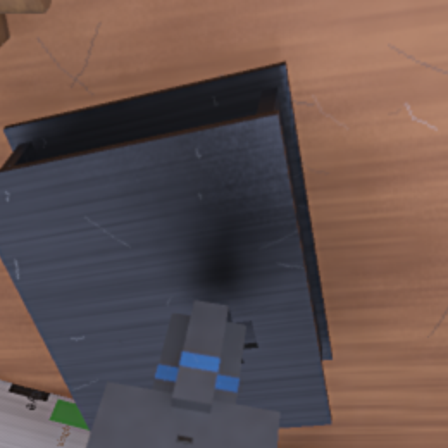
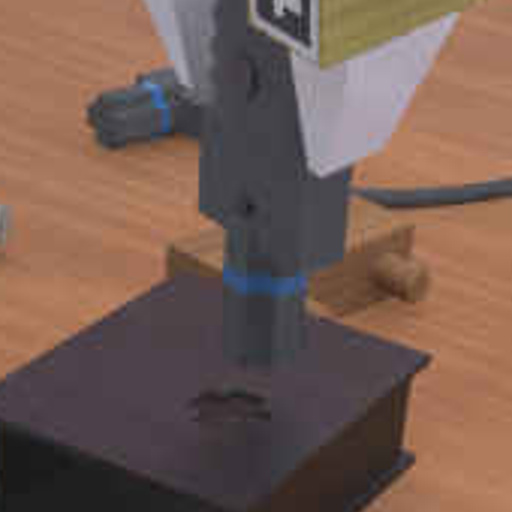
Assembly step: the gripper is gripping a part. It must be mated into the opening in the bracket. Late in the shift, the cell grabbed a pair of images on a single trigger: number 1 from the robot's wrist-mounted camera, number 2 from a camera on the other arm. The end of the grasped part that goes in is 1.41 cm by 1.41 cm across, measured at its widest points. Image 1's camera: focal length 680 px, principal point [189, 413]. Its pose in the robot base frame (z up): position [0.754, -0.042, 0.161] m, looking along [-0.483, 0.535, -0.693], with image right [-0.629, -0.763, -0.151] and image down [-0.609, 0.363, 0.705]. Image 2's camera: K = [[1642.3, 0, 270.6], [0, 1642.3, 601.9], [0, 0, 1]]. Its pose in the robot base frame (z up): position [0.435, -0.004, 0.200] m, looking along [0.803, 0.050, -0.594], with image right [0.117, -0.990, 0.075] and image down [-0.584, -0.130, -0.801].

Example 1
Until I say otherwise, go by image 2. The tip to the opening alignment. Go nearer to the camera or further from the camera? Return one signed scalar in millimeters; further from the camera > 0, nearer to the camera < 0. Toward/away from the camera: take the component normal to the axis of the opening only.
-7.1
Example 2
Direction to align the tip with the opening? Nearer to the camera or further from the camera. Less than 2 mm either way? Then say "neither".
nearer
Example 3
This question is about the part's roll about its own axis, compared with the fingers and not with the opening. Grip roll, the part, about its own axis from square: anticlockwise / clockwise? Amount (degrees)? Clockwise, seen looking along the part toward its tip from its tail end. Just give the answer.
0°
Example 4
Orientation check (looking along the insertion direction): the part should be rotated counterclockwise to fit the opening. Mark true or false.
True
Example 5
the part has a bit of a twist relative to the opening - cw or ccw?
cw
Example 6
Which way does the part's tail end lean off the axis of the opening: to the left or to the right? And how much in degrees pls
left, 1°
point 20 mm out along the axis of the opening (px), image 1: [207, 406]
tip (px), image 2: [261, 351]
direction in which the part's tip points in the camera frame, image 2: [-0.06, 0.79, 0.61]
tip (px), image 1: [207, 331]
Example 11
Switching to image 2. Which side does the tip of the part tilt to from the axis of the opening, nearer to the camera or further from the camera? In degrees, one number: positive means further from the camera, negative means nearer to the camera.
1
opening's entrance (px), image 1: [220, 338]
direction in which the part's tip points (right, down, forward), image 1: [0.14, -0.72, 0.68]
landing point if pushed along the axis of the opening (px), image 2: [257, 392]
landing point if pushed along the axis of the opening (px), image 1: [212, 304]
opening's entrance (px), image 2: [230, 409]
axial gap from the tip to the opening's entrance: 8.4 mm
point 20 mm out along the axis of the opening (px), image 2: [237, 308]
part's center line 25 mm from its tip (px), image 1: [188, 428]
